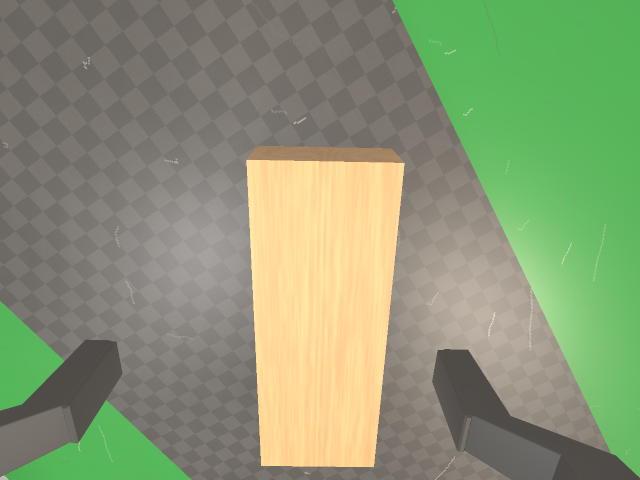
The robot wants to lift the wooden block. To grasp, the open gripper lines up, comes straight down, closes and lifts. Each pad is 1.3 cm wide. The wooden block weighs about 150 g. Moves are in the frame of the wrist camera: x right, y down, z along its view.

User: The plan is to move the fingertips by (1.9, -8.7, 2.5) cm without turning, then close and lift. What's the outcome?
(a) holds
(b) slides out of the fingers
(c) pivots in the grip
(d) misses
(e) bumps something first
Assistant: d
